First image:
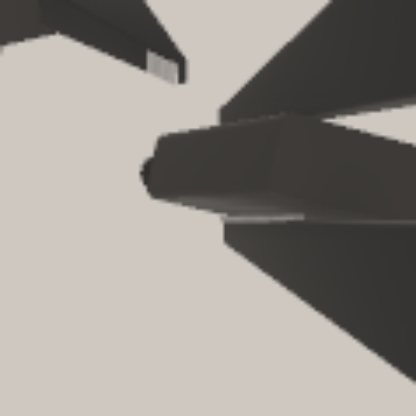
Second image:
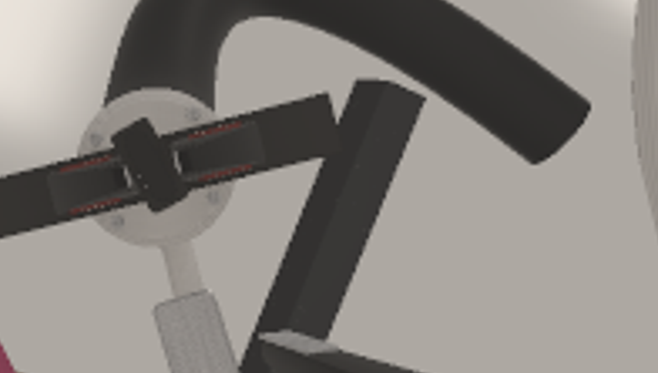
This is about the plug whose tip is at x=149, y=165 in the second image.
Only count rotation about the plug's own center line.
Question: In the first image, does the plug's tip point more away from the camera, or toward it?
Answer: away
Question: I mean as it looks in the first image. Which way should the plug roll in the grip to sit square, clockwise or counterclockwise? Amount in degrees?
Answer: counterclockwise, 15 deg
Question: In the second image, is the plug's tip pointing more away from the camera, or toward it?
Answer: toward
